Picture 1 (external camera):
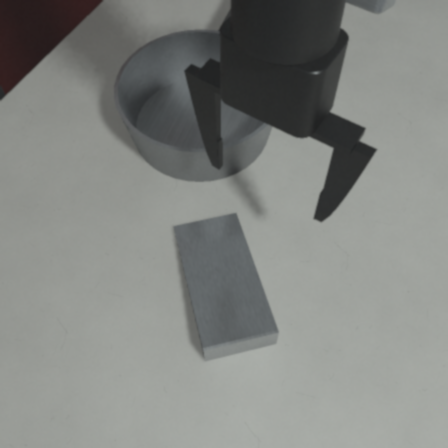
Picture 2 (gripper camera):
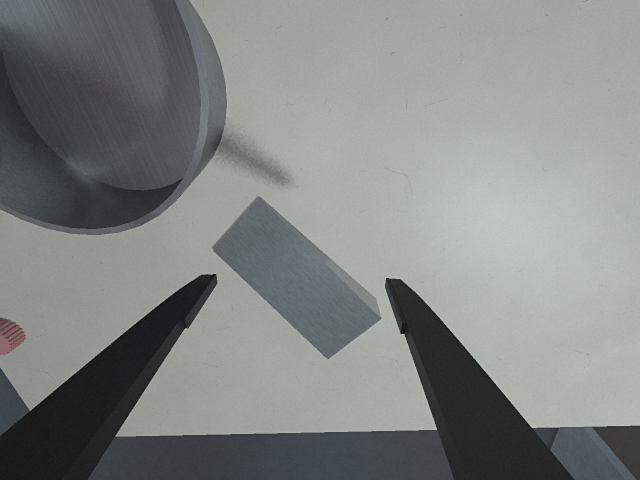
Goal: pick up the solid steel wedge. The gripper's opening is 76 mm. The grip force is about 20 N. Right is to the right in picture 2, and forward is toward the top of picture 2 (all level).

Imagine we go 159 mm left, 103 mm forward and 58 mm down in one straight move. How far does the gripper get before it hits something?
About 105 mm
